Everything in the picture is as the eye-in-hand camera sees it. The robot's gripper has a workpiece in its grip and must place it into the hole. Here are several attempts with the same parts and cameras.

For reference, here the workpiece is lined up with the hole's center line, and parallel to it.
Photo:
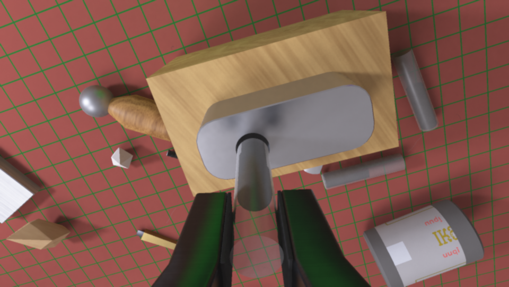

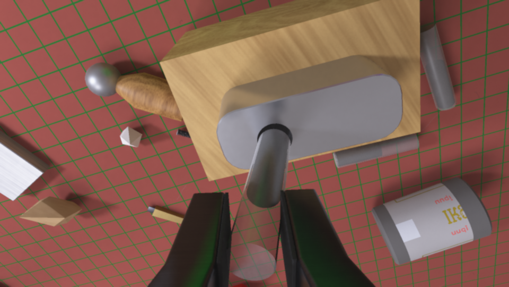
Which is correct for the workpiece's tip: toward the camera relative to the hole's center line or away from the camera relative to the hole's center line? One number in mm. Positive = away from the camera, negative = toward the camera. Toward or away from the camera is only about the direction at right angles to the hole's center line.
0.7

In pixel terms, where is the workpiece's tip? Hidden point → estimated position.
(274, 142)

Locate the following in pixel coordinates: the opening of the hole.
(274, 139)

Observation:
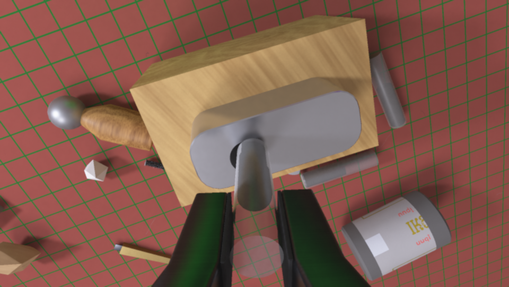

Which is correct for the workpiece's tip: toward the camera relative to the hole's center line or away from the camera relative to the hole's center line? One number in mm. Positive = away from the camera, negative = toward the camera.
-2.9

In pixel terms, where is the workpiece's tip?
(252, 151)

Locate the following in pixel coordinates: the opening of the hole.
(246, 156)

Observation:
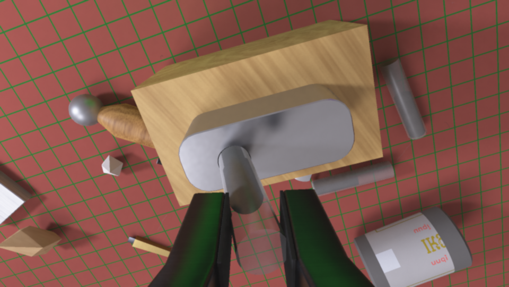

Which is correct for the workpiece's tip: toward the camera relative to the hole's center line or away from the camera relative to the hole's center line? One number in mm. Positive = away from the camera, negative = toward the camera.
-2.4

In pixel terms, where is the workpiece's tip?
(234, 159)

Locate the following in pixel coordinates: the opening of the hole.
(234, 161)

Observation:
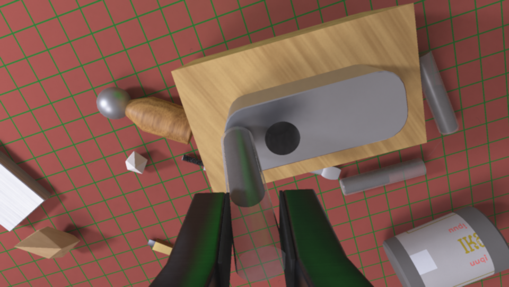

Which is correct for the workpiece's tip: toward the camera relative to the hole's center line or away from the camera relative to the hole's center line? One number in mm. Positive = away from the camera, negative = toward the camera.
-2.5

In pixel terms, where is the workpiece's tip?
(236, 139)

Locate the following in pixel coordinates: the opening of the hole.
(282, 138)

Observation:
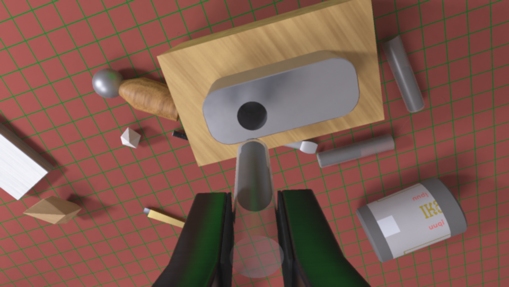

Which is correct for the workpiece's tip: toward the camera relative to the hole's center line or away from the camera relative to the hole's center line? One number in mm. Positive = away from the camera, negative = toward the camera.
7.8

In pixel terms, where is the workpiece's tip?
(252, 151)

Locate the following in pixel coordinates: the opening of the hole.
(252, 116)

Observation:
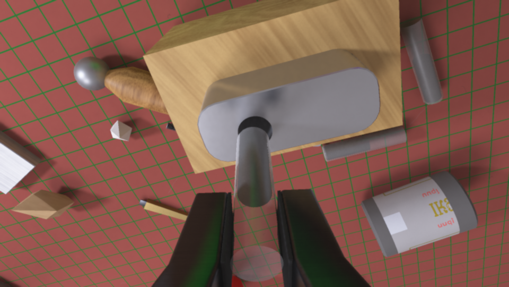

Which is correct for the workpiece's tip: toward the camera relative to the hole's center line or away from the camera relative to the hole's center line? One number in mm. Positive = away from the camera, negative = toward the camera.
1.6

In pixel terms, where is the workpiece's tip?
(253, 140)

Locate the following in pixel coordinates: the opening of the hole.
(255, 131)
